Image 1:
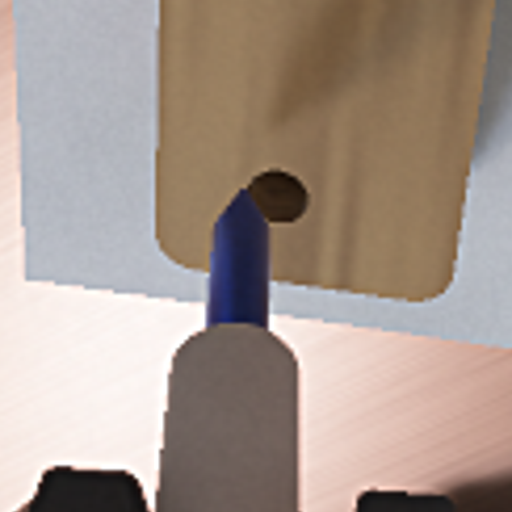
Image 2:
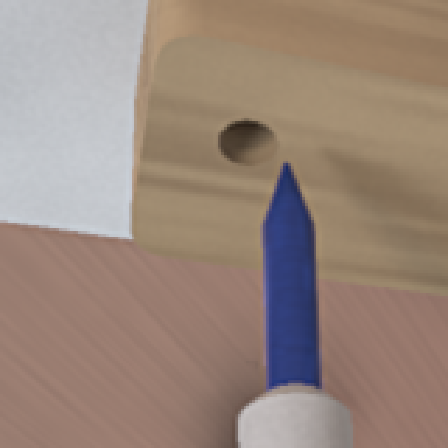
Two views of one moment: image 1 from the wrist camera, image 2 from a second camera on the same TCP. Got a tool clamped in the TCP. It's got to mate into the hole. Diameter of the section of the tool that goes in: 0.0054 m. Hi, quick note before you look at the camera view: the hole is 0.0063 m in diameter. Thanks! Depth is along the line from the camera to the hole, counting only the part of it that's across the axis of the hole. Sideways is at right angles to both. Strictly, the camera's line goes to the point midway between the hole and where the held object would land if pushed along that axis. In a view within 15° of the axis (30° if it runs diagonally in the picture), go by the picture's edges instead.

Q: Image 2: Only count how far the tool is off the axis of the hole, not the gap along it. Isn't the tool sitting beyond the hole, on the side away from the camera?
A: No
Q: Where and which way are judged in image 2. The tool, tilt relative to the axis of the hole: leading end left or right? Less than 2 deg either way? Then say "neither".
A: neither
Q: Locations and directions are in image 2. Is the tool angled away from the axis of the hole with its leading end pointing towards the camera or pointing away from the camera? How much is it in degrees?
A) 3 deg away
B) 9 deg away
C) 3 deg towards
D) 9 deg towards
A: D
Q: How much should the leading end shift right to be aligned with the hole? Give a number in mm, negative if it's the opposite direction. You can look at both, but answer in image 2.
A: -4
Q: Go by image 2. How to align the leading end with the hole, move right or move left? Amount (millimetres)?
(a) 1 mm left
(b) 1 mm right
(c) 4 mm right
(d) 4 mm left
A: d
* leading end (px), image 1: [243, 191]
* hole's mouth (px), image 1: [277, 197]
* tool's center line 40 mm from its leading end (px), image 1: [231, 450]
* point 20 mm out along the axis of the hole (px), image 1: [240, 305]
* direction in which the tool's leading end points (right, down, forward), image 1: [-0.18, -0.56, 0.81]
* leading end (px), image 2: [286, 164]
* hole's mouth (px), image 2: [248, 143]
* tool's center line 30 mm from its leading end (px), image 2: [295, 417]
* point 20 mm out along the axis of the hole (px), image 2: [253, 279]
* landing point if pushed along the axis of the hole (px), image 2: [284, 130]
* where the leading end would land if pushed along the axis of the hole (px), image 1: [253, 165]
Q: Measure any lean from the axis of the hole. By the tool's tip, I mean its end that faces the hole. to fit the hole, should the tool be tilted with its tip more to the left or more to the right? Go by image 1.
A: right
